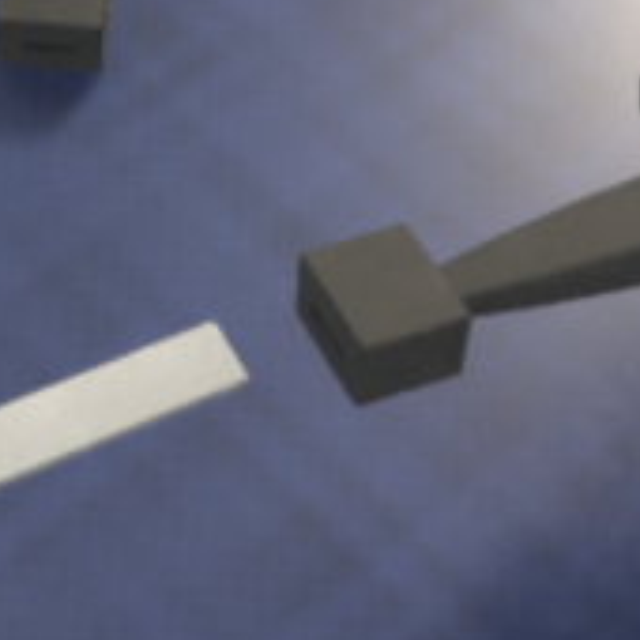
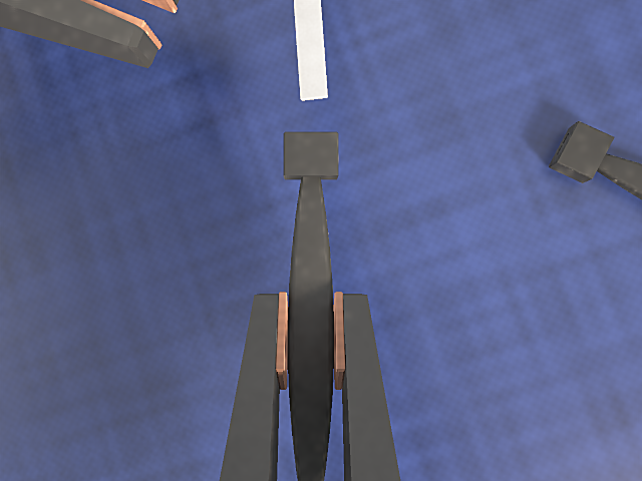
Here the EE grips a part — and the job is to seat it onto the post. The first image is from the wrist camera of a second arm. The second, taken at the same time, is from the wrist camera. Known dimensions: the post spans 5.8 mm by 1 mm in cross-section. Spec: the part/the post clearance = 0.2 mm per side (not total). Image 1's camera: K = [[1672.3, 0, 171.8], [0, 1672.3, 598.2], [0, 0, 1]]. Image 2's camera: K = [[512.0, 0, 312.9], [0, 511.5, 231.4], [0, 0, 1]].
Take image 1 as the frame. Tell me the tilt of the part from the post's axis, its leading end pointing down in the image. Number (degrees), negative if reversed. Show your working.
Leading end at x=326, y=331
20 mm back along its center line: x=554, y=259
If it were straight, that would be at x=547, y=240
The difference has a component of 20.7 px down in the image
At about 12.69 px/mm, that's 20.7 / 12.69 = 1.6 mm
Its rear end leans asin(1.6 / 20) = 5° that way, so its leading end points up in the image
Answer: -5

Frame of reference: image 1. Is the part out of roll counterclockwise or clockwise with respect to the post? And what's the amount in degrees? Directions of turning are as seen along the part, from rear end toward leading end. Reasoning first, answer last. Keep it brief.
Across its leading end, its midline runs from x=295, y=282 to x=359, y=382
Matched to the post, that would run from x=296, y=275 to x=358, y=389
So it's rolled about 9° clockwise
Answer: Clockwise, 9 deg
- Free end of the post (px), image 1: x=231, y=352
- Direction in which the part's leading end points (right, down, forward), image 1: [-0.92, 0.32, -0.21]
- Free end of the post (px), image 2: x=314, y=99
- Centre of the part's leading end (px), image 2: x=310, y=135
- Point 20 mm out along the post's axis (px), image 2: x=320, y=191
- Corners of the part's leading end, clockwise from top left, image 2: x=283, y=131, x=338, y=131, x=336, y=138, x=284, y=138
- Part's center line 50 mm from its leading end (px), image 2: x=310, y=373
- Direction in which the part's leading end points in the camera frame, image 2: [0.00, -1.00, 0.04]
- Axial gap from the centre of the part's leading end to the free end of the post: 7.6 mm
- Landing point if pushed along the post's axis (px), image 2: x=308, y=100
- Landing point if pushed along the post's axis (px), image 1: x=238, y=367

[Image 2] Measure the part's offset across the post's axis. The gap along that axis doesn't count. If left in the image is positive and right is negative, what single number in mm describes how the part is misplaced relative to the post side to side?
+1.2 mm

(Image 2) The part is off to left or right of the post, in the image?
Left

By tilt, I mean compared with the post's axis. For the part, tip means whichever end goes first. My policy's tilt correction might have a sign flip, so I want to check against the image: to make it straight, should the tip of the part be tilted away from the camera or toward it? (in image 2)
The tip should be tilted away from the camera.

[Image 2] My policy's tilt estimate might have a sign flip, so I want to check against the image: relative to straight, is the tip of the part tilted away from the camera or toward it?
The tip is tilted toward the camera.
